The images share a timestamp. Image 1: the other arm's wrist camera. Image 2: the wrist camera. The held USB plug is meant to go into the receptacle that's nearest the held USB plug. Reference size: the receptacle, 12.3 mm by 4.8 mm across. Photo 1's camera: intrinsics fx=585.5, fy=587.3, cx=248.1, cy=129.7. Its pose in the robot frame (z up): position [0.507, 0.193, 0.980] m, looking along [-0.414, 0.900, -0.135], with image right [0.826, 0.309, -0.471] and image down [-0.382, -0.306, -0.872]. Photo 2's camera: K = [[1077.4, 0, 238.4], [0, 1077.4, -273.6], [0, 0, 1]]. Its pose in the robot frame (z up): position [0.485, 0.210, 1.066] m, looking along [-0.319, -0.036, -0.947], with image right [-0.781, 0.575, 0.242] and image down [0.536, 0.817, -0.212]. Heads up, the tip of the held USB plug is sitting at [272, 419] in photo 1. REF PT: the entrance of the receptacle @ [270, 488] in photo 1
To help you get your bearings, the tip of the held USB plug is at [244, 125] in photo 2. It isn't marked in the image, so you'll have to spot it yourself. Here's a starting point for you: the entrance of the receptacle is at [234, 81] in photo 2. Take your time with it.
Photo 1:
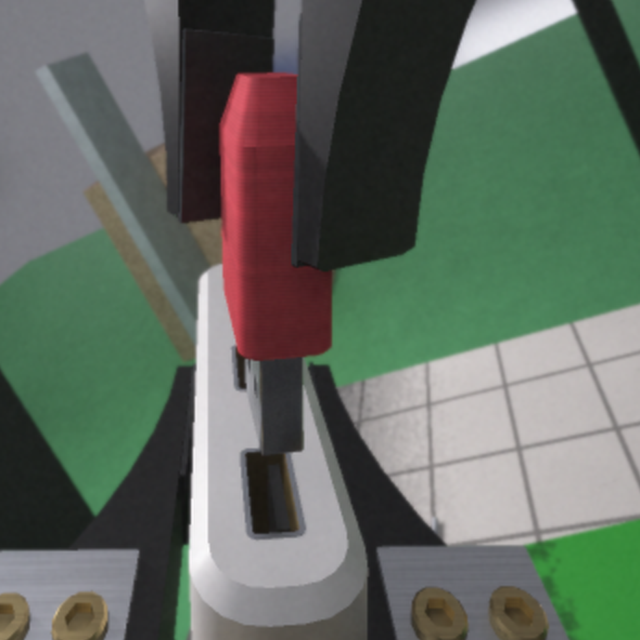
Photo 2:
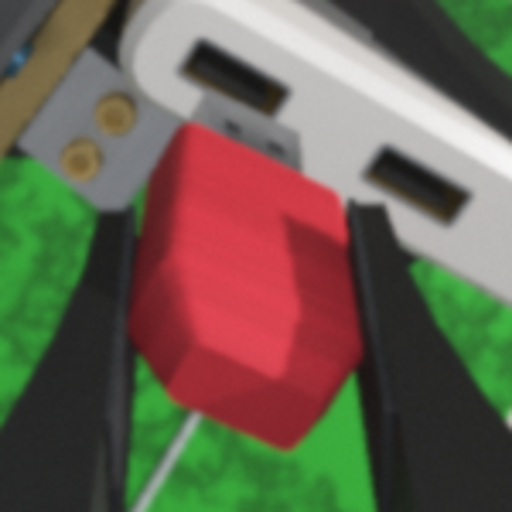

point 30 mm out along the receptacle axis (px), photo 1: [266, 225]
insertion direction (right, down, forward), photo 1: [0.02, 0.99, 0.13]
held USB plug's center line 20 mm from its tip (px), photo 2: [244, 241]
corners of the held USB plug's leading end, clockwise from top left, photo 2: [206, 85], [301, 132], [282, 163], [188, 118]
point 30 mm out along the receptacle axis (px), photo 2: [231, 248]
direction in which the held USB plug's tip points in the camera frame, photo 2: [0.01, -0.19, 0.98]
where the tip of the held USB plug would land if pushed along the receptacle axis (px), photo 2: [244, 92]
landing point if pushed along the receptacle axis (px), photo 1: [273, 476]
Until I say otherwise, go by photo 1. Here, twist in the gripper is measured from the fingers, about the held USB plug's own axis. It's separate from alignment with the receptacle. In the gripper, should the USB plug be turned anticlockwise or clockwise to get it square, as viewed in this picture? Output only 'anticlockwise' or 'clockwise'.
anticlockwise
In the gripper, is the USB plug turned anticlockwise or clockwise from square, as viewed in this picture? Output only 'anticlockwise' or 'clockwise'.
clockwise
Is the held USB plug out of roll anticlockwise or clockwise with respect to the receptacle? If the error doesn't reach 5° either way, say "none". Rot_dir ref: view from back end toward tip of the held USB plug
none
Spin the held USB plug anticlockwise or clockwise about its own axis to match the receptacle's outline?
clockwise
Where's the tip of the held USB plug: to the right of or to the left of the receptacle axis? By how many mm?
0 mm
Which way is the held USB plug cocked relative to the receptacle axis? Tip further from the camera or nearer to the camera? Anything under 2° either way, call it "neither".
neither
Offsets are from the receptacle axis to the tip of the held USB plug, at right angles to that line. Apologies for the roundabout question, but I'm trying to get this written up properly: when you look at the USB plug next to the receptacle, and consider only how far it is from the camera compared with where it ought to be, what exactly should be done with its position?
Move it closer to the camera
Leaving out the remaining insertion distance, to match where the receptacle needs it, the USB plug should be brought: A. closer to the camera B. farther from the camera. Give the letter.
A
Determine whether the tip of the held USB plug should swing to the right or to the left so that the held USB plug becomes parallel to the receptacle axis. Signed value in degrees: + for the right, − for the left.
0.0
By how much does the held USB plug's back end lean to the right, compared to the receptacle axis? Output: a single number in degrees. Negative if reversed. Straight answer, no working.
0.0
